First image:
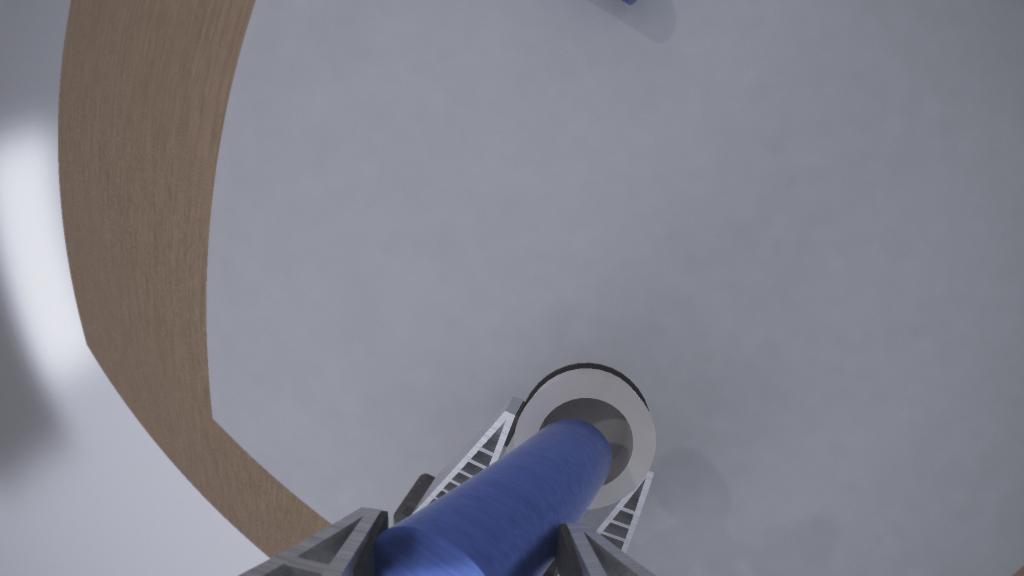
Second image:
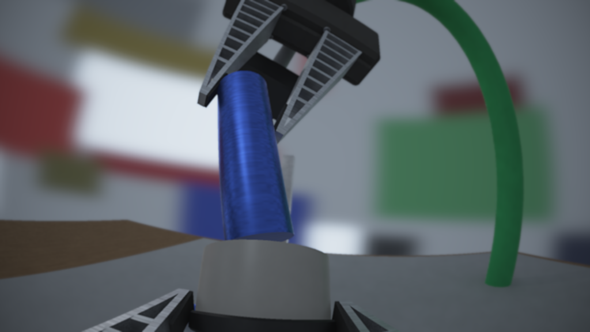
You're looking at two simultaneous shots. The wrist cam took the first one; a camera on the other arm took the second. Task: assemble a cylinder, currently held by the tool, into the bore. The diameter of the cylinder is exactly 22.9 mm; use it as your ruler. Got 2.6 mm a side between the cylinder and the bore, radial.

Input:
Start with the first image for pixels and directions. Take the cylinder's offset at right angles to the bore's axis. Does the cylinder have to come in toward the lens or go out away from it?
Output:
in
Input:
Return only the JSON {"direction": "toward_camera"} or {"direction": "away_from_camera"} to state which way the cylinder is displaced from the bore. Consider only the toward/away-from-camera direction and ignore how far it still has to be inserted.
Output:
{"direction": "away_from_camera"}
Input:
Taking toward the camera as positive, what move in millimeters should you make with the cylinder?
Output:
2.2 mm
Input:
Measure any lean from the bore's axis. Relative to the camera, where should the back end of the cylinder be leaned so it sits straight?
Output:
Toward the camera
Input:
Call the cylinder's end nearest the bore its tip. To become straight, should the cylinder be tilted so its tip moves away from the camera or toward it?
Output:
It should be tilted so its tip moves away from the camera.
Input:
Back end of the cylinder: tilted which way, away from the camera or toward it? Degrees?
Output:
Away from the camera, 3°
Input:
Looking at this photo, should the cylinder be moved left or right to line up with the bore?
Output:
It should be moved right.
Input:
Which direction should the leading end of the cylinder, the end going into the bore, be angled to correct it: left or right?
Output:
left
